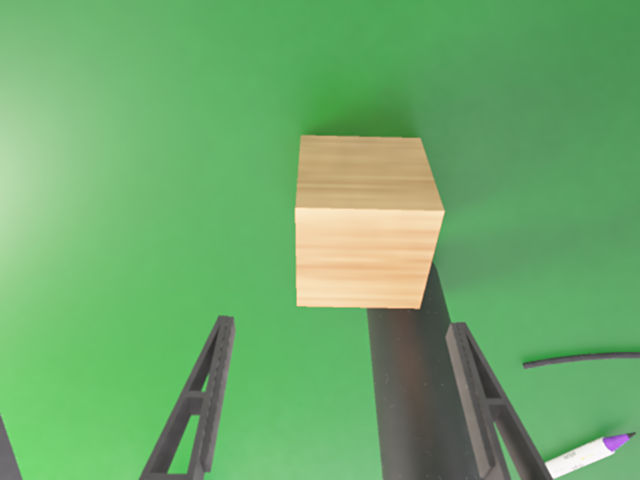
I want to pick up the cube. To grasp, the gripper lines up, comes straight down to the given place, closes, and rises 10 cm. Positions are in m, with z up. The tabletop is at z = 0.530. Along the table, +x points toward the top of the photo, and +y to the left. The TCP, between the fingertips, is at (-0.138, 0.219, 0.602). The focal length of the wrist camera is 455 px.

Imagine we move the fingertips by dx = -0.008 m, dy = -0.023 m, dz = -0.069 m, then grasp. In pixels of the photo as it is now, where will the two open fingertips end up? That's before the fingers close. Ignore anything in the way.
(316, 202) and (464, 207)

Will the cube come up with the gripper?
No

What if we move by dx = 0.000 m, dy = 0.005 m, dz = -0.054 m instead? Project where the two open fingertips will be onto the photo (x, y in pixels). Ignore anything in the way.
(241, 208) and (404, 213)

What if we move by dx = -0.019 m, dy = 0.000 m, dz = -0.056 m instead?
(260, 242) and (410, 247)

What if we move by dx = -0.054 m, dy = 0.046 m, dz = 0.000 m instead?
(127, 416) and (294, 420)

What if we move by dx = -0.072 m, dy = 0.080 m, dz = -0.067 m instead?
(111, 307) and (234, 310)
